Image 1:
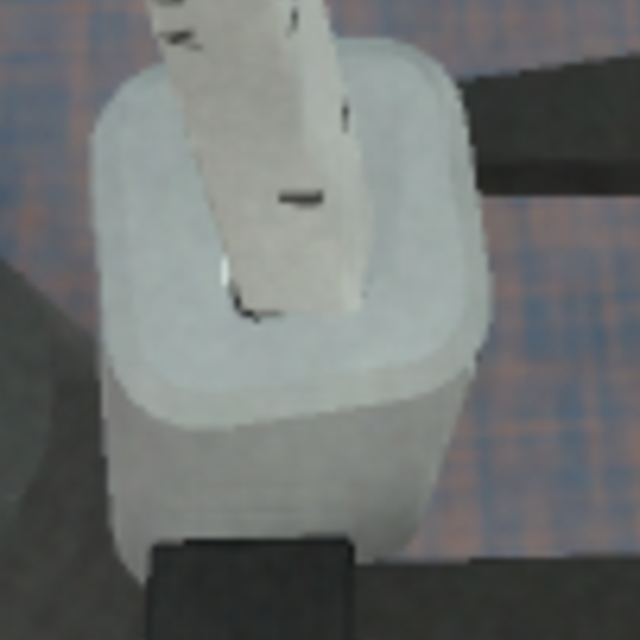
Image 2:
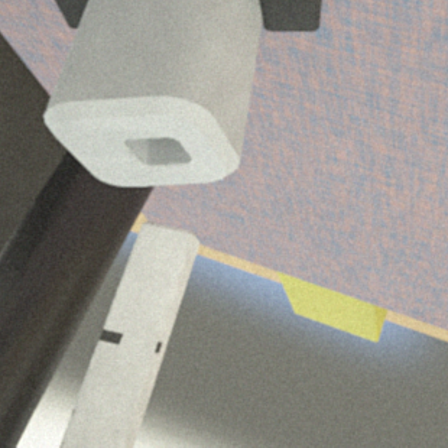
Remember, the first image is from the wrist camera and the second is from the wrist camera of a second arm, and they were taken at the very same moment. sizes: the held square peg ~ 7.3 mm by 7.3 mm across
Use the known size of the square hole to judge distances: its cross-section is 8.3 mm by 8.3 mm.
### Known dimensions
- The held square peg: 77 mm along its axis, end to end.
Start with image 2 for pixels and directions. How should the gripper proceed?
Tilt the held square peg's tail end 7° to the right and 14° toward the viewer, pivoting on its tip. Turn it 15° anticlockwise, as seen from its tail end. Move the held square peg 4.4 mm to the left and 2.0 mm away from the viewer. Then slide it straight in.
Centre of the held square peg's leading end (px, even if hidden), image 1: (309, 262)
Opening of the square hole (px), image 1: (294, 248)
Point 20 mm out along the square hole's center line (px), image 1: (309, 139)
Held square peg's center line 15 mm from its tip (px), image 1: (273, 132)
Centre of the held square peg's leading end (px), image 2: (173, 230)
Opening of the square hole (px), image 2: (158, 153)
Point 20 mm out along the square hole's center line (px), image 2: (123, 290)
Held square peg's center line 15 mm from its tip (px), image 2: (131, 349)
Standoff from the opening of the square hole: 12.1 mm
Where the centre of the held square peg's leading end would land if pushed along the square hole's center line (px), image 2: (190, 152)
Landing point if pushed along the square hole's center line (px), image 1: (300, 322)

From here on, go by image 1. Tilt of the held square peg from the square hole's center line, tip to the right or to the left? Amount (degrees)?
12° right

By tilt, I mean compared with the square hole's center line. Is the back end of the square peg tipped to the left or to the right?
left
